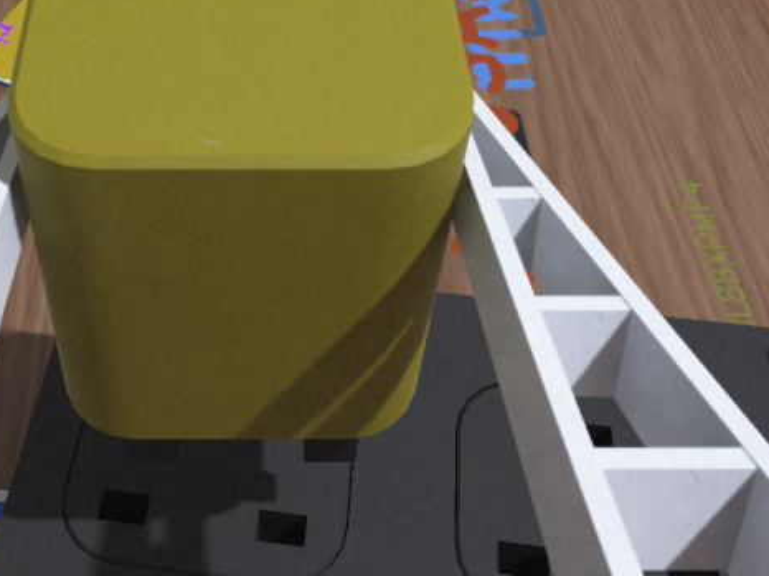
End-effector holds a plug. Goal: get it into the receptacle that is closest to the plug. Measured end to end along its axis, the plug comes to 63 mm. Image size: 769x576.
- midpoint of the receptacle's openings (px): (213, 453)
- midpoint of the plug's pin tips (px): (240, 381)
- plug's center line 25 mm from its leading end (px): (240, 269)
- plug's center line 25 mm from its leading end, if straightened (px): (235, 268)
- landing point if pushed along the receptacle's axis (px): (244, 451)
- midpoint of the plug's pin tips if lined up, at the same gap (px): (207, 383)

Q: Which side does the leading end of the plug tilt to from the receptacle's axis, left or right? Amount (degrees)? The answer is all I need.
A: left, 1 degree

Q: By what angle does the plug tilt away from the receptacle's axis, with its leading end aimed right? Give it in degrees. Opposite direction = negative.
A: -1

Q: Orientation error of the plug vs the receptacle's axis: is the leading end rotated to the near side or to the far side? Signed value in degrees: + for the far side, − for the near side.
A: 0

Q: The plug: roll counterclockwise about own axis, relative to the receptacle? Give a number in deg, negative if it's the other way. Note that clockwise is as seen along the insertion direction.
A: 8

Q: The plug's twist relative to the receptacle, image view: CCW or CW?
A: CCW
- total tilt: 1 degree
